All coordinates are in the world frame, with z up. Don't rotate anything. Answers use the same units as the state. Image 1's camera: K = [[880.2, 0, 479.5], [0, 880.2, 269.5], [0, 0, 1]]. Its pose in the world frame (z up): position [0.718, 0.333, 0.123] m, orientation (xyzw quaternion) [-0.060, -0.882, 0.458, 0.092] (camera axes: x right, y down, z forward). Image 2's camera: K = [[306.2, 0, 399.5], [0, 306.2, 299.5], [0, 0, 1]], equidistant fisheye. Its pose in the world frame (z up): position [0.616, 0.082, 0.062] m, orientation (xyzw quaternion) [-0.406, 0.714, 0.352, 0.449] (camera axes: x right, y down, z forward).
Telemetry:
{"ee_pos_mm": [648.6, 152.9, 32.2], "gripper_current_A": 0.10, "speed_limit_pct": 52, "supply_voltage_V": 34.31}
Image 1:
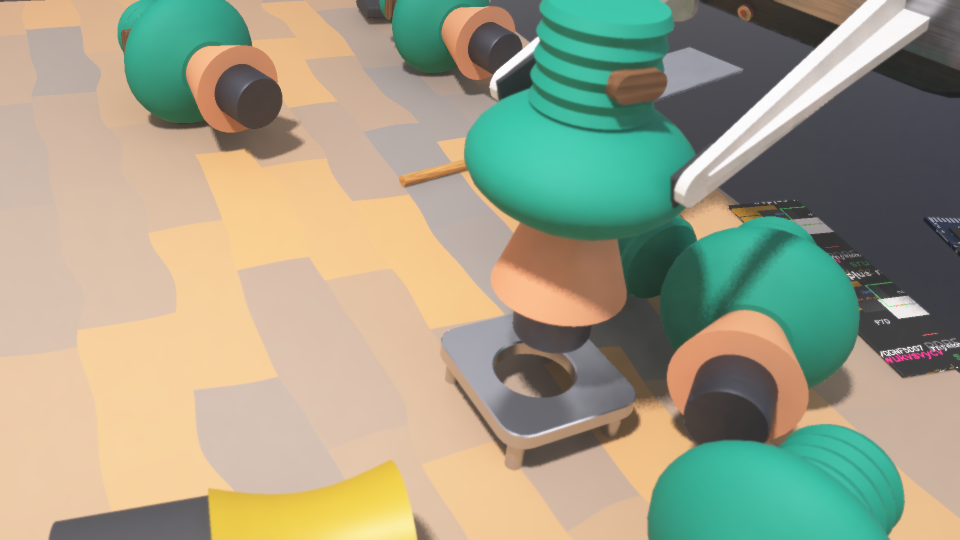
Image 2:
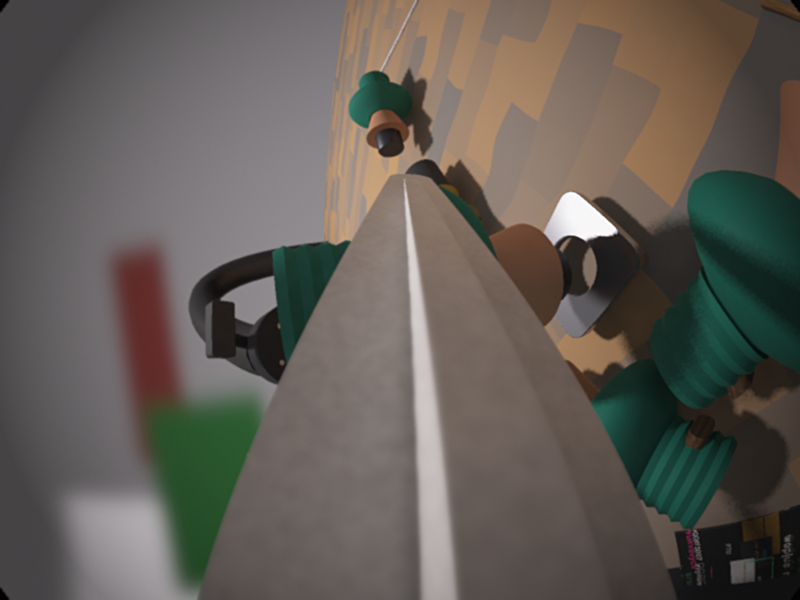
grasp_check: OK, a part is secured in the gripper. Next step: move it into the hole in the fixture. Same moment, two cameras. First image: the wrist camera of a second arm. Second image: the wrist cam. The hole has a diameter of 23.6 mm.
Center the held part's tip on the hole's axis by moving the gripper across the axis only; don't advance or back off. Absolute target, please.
[650.7, 152.1, 32.2]
